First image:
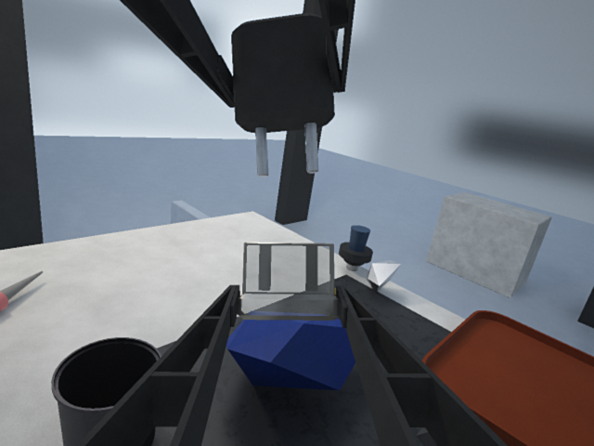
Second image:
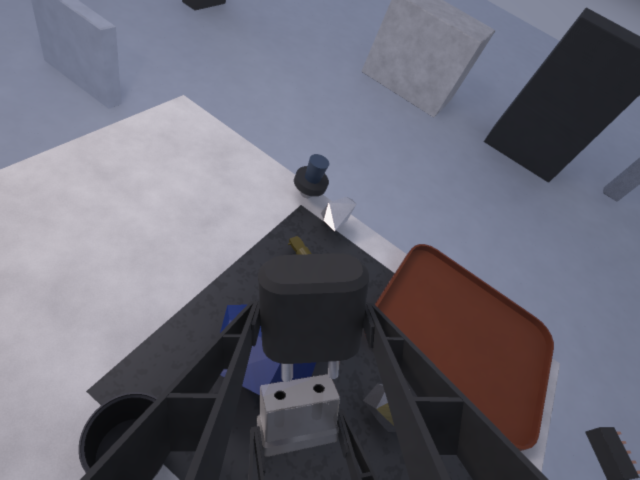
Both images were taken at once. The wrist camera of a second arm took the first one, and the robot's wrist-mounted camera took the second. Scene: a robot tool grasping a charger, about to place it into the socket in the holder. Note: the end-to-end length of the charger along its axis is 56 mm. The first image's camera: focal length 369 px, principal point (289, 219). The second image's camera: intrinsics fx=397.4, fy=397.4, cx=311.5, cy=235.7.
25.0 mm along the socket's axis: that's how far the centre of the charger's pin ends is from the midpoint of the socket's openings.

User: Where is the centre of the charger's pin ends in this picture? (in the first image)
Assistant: (287, 174)

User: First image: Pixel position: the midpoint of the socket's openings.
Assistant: (288, 244)

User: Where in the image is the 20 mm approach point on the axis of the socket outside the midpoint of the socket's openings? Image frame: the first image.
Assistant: (289, 196)

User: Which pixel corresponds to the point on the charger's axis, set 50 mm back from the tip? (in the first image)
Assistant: (280, 43)

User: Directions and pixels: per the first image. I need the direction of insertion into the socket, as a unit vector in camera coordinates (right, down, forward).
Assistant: [-0.01, 0.99, -0.15]

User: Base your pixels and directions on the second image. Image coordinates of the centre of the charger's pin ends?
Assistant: (310, 376)

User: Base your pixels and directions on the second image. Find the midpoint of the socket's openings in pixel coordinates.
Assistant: (299, 391)

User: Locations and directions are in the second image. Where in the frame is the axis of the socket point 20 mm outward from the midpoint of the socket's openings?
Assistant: (301, 358)

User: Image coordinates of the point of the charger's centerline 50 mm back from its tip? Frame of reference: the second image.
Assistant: (313, 281)

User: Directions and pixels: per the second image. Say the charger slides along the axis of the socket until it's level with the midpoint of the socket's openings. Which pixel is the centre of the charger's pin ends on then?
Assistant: (306, 420)

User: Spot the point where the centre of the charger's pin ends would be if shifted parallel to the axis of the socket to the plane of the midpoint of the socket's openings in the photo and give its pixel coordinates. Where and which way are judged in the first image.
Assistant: (286, 240)

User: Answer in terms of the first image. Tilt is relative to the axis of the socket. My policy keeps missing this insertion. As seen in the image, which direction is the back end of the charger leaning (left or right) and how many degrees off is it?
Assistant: Left, 3.7 degrees

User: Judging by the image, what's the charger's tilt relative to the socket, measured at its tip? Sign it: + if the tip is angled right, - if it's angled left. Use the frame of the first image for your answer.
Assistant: 3.7°

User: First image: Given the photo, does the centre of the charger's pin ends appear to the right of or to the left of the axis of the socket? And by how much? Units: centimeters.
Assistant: left, 0.07 cm

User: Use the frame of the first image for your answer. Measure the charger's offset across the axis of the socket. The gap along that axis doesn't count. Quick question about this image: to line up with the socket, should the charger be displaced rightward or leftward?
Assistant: It should be displaced rightward.

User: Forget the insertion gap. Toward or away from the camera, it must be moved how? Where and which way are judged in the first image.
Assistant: Away from the camera

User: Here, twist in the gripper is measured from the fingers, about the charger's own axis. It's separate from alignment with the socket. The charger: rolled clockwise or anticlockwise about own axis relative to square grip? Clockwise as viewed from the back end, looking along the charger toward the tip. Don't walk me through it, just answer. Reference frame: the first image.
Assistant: anticlockwise

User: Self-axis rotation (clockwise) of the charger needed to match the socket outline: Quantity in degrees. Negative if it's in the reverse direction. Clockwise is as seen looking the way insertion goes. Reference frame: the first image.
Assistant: -10.1

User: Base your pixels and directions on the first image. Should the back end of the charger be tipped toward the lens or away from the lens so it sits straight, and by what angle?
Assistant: Away from the lens, 6.6°

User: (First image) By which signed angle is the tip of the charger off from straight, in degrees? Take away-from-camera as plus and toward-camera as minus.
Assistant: +6.6°
